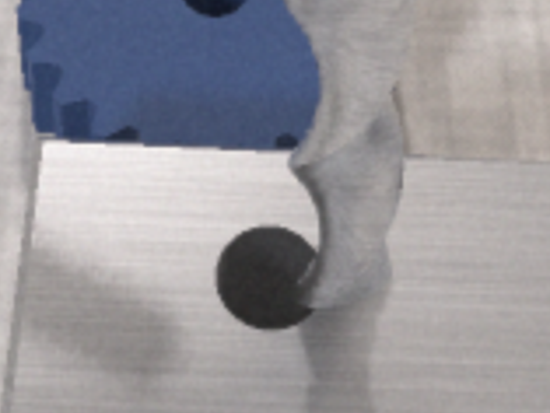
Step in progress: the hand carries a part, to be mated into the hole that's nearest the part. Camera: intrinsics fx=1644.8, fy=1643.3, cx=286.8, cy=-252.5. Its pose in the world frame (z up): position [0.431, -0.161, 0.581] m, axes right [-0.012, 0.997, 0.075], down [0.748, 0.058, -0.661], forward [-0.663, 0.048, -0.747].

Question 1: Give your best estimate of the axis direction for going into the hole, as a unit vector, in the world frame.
[0.00, 0.00, -1.00]
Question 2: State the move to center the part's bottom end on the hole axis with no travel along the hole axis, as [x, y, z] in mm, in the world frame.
[-0.5, -8.1, 0.0]
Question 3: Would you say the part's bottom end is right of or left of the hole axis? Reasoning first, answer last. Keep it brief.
Leading end at (342, 281), hole at (270, 277)
Gap along the axis ≈ 0.6 mm
Pushed straight in, it lands at (341, 284)
Its miss has a component of 71.9 px right
Scale that way ≈ 8.95 px/mm
Offset = 71.9 / 8.95 = 8.0 mm
So: right
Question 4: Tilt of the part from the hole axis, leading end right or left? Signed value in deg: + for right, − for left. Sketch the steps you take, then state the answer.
Leading end at (342, 281)
50 mm back along its center line: (348, 35)
If it were straight, that would be at (398, 47)
The difference has a component of 51.6 px left
At about 11.24 px/mm, that's 51.6 / 11.24 = 4.6 mm
Its upper end leans asin(4.6 / 50) = 5° that way, so its leading end points right
So: 5
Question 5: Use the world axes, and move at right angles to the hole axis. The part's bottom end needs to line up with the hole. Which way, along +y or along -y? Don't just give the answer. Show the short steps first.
Move right ≈ -8.0 mm, along [0.18, 0.98, 0.00]
Move farther from the camera ≈ -1.0 mm, along [-0.98, 0.18, 0.00]
y: -8.0 × 0.98 + -1.0 × 0.18 = -8.0 mm
So: -y
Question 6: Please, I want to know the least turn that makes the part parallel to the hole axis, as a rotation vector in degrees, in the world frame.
[-5, 1, 0]
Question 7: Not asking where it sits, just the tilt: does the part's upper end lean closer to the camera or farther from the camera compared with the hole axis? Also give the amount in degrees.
0 degrees
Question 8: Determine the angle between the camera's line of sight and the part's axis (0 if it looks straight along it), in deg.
25 degrees
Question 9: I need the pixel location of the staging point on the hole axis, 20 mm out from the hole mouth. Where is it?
(283, 195)
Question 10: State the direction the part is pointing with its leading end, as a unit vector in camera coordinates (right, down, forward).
[0.01, 0.68, 0.73]
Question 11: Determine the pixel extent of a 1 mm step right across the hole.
8.9
